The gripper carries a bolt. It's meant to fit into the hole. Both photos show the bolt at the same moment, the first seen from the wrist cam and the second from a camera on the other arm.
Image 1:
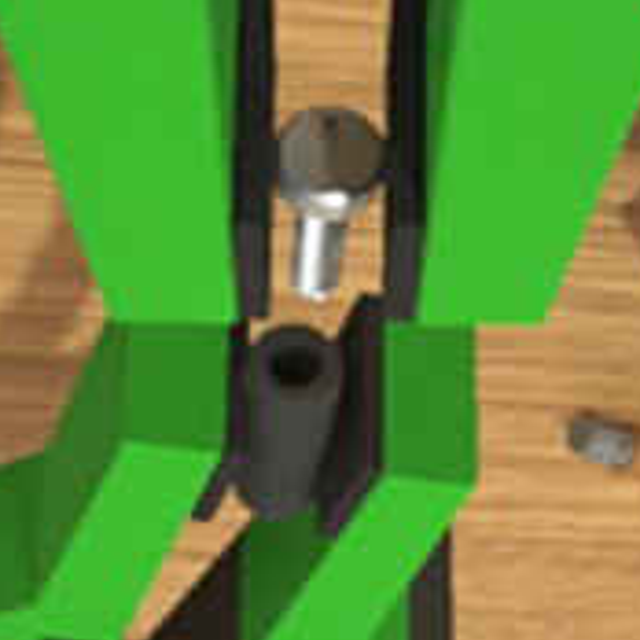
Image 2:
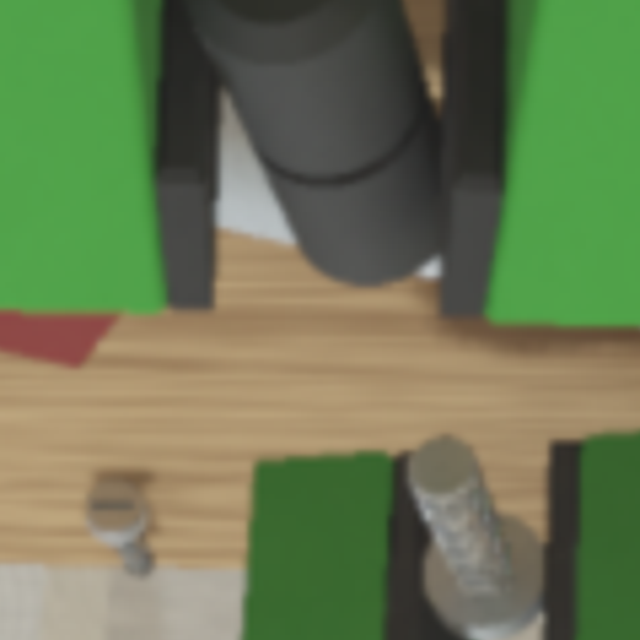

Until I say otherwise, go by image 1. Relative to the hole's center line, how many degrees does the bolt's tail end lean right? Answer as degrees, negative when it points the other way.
-1
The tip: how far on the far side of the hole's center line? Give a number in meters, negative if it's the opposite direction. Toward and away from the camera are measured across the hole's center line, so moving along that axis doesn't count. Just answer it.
-0.0054
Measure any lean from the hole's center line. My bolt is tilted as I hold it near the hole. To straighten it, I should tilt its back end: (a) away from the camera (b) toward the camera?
a
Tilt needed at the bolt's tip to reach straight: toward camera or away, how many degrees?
Toward, 5°
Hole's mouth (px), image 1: (295, 362)
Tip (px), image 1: (315, 276)
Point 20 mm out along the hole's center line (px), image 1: (316, 237)
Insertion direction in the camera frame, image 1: [-0.05, 0.35, 0.94]
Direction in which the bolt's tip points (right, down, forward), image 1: [-0.01, 0.27, 0.96]
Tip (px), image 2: (442, 465)
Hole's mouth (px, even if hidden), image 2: (375, 207)
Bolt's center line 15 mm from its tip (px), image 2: (483, 565)
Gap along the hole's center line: 0.0229 m
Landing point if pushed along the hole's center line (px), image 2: (378, 311)
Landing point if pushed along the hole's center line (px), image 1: (290, 416)
